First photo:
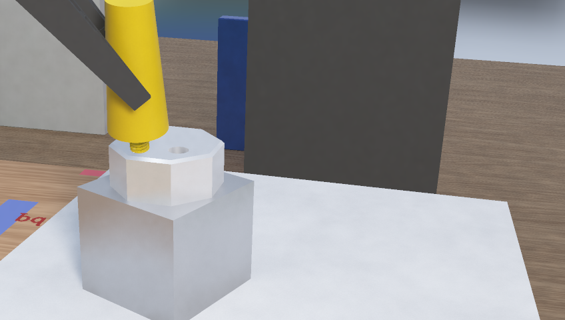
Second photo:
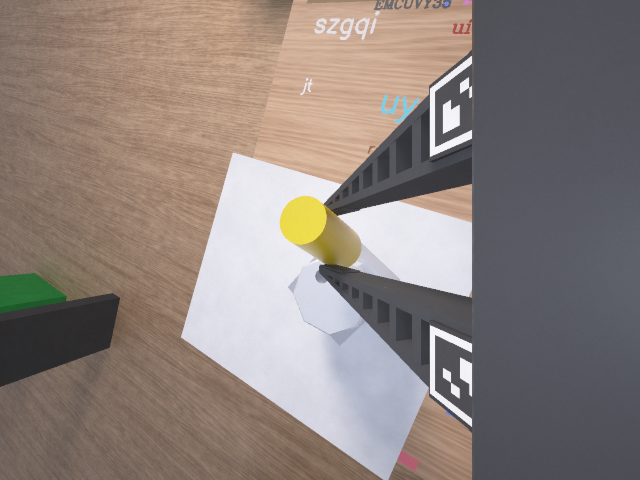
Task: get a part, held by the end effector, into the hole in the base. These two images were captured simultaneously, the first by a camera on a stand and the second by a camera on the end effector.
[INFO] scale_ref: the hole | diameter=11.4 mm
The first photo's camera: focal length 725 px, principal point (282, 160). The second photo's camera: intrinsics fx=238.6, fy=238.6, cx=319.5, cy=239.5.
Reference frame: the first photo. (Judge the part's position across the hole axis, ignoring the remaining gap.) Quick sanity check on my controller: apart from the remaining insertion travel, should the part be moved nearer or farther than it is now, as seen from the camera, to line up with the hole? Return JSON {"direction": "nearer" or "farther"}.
{"direction": "farther"}
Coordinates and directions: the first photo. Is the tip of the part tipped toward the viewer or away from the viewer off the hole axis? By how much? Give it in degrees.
away, 12 degrees
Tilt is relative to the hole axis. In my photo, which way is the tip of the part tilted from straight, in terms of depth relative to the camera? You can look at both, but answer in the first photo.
Away from the camera
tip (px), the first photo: (139, 148)
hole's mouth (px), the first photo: (178, 150)
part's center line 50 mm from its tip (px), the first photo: (133, 58)
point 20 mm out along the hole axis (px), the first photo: (178, 114)
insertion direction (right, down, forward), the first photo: [-0.05, 0.94, 0.34]
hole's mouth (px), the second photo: (321, 276)
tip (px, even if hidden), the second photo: (343, 250)
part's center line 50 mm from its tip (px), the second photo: (322, 234)
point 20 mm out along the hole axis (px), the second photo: (312, 280)
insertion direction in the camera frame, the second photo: [0.36, 0.00, 0.93]
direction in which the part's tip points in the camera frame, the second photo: [0.31, 0.20, 0.93]
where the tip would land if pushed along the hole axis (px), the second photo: (346, 249)
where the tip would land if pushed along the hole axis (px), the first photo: (140, 164)
